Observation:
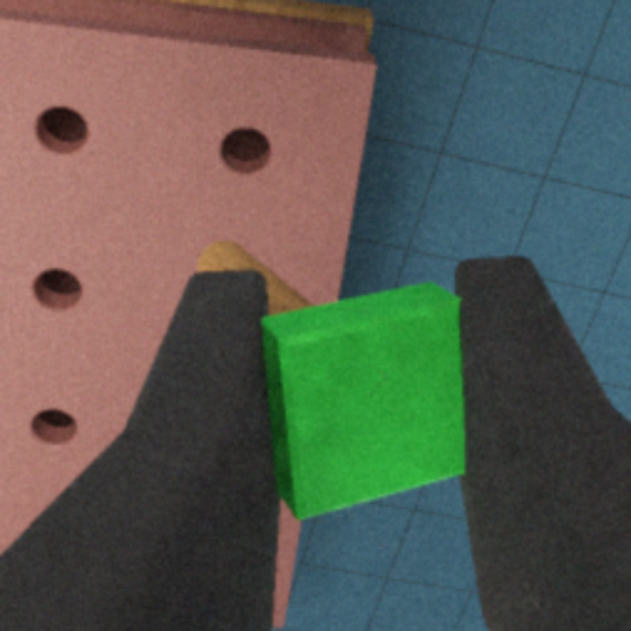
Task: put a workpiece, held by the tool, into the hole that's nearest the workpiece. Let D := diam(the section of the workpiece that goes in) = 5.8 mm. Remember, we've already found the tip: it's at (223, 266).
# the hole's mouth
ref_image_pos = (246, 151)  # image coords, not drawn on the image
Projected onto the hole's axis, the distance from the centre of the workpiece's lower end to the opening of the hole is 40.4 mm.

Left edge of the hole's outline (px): (221, 149)
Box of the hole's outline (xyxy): [221, 128, 270, 174]
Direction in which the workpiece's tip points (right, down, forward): [-0.37, -0.22, 0.90]
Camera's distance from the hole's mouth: 15.1 cm
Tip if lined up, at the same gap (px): (240, 290)

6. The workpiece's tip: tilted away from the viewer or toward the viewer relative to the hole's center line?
Away

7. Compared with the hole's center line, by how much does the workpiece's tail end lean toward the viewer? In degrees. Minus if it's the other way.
14

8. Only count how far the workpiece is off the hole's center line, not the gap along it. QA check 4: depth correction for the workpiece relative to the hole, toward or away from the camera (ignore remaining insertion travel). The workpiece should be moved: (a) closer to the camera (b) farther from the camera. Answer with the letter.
b

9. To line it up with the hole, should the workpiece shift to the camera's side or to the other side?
the other side

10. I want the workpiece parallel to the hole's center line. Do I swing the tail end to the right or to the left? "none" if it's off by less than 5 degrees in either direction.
Left

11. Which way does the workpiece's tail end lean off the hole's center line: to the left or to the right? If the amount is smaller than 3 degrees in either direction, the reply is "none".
Right
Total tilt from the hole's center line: 22 degrees
